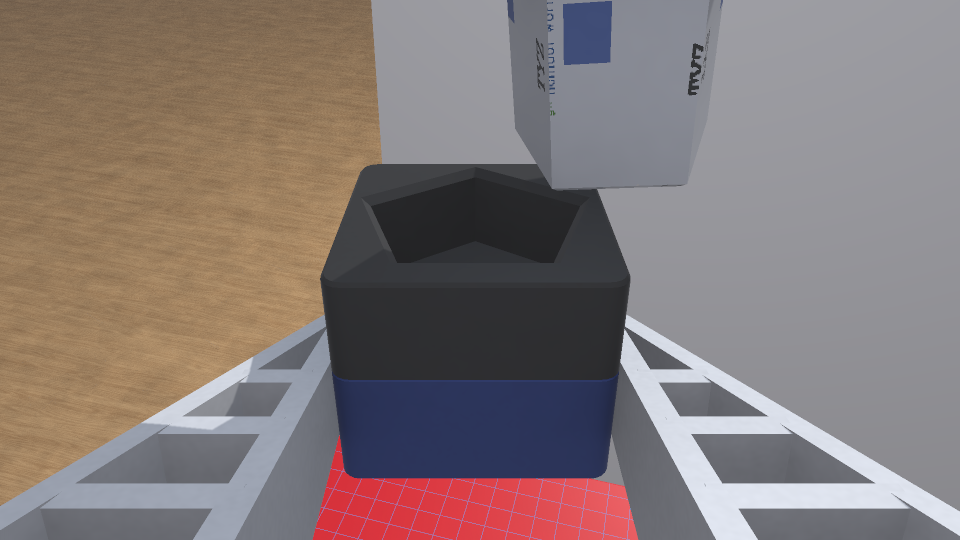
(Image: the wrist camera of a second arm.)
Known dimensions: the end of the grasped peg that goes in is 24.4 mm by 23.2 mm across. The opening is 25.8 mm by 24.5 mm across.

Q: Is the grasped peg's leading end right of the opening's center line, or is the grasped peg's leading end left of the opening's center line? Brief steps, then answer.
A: Leading end at (611, 145), opening at (475, 213)
Gap along the axis ≈ 5.0 mm
Pushed straight in, it lands at (608, 182)
Its miss has a component of 130.6 px right
Scale that way ≈ 8.18 px/mm
Offset = 130.6 / 8.18 = 16.0 mm
=> right
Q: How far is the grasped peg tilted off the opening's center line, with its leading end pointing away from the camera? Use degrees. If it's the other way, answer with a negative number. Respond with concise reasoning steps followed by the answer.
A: If it were straight, the grasped peg would be seen about 71° from end-on
It's seen about 59° from end-on
Its rear end leans 71 - 59 = 12° toward the camera, so its leading end points away from the camera
=> 12
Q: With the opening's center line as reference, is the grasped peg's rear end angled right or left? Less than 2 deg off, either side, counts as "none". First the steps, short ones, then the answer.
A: Leading end at (611, 145)
10 mm back along its center line: (614, 70)
If it were straight, that would be at (619, 64)
The difference has a component of 6.2 px left
At about 8.65 px/mm, that's 6.2 / 8.65 = 0.7 mm
Its rear end leans asin(0.7 / 10) = 4° that way, so its leading end points right
=> left
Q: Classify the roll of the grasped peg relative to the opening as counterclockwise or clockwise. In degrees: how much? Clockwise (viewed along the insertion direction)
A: clockwise, 5 deg
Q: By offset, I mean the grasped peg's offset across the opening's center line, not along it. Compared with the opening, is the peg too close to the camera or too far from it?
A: Too far
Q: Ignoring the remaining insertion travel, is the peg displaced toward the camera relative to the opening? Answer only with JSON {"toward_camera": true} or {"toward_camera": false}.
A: {"toward_camera": false}
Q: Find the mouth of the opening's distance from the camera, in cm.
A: 8.2 cm
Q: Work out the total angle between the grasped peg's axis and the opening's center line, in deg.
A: 12 deg
